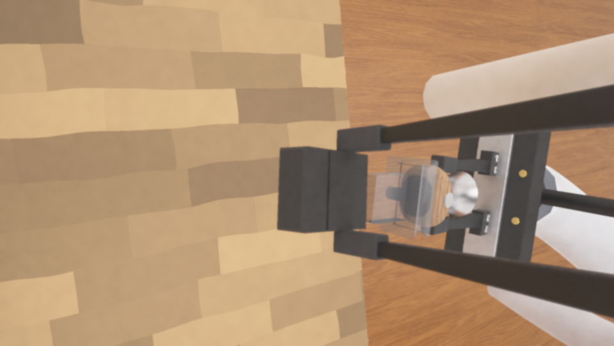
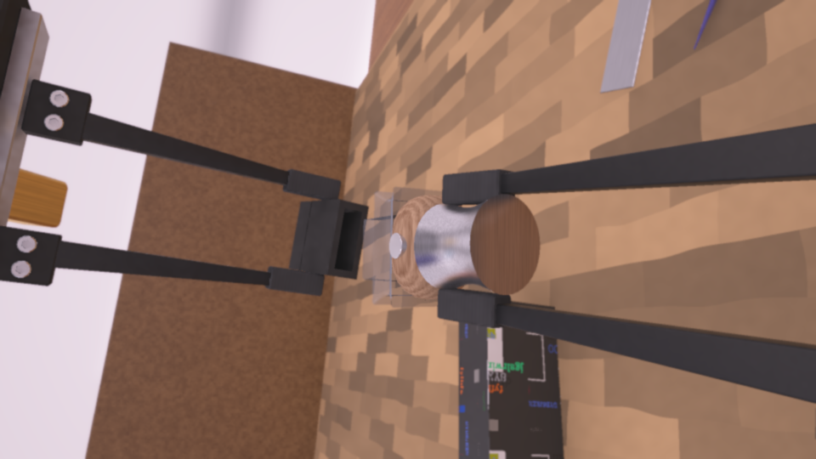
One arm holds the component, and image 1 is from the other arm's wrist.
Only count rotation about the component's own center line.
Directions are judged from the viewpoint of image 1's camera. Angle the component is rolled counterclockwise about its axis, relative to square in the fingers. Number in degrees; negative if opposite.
0
